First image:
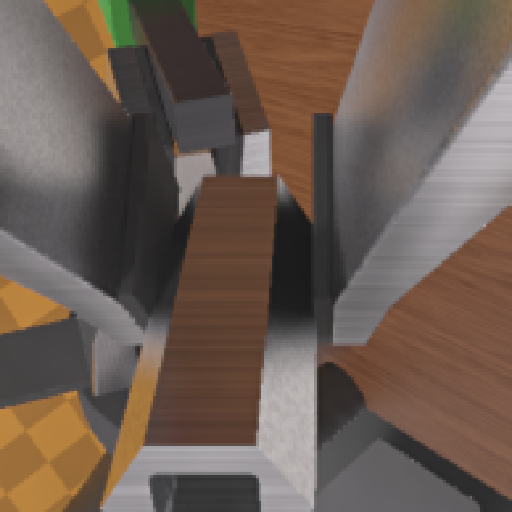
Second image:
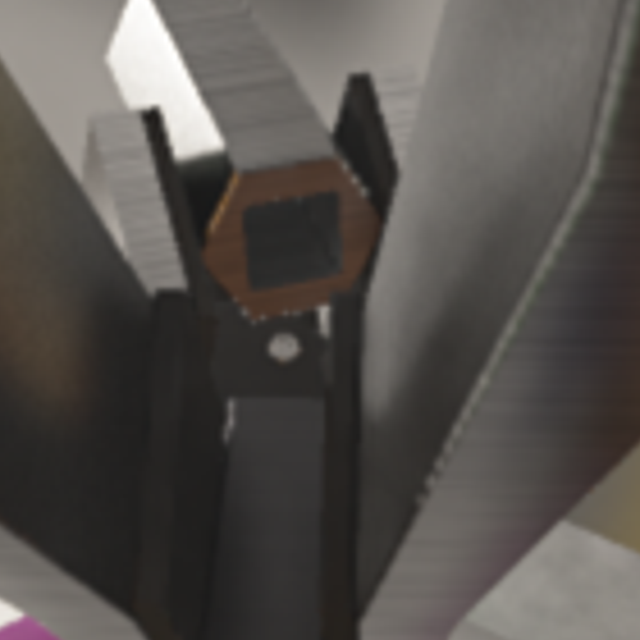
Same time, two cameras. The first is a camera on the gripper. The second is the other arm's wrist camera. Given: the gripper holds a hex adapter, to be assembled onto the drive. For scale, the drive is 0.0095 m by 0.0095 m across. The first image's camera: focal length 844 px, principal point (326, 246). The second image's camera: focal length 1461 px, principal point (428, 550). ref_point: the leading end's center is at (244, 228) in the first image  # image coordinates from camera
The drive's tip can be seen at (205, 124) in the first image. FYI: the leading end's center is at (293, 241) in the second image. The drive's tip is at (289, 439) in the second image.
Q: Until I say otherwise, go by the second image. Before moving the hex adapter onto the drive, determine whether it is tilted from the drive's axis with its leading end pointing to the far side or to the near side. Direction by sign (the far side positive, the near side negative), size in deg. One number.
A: -7
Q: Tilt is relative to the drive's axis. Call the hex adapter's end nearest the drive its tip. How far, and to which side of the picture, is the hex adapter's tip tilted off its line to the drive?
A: 19° to the right
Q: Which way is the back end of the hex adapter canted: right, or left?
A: It's canted left.
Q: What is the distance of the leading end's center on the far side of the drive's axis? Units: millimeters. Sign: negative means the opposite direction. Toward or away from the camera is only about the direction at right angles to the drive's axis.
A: 1
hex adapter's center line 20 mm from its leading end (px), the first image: (231, 326)
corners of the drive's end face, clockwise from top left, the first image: (173, 103), (232, 93), (235, 144), (179, 154)
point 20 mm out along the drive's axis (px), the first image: (238, 194)
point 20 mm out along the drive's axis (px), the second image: (303, 292)
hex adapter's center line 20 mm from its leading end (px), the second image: (242, 146)
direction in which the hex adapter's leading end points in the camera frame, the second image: [0.34, 0.66, -0.67]
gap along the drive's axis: 28 mm
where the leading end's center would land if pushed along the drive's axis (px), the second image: (272, 442)
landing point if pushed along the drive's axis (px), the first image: (196, 124)
